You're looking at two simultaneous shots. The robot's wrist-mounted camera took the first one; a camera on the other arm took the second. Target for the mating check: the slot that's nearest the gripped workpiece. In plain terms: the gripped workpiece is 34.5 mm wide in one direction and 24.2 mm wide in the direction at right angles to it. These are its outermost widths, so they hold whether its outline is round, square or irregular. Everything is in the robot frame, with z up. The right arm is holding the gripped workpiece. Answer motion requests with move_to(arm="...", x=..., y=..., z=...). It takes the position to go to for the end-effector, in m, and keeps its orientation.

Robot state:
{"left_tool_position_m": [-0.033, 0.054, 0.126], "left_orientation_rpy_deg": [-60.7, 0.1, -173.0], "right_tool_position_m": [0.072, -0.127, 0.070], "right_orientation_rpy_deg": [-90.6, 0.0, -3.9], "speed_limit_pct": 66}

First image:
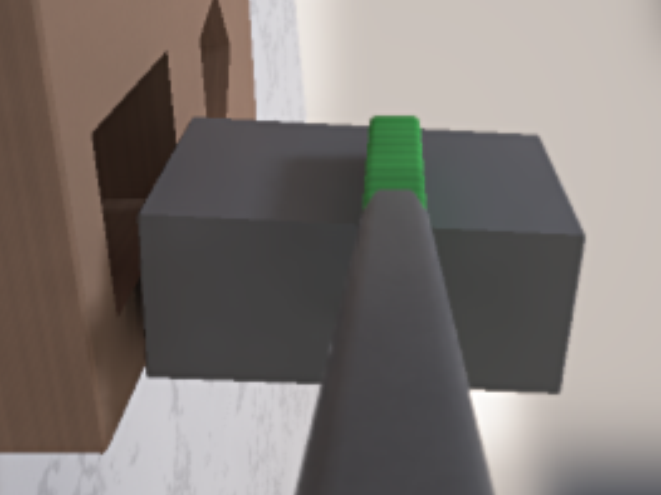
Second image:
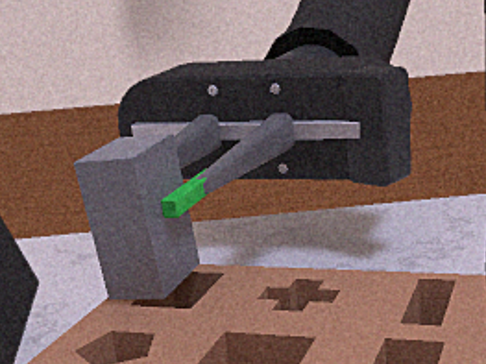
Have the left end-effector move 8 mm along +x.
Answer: move_to(arm="left", x=-0.025, y=0.054, z=0.126)
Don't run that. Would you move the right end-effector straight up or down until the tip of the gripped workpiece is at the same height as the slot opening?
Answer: move_to(arm="right", x=0.072, y=-0.127, z=0.067)
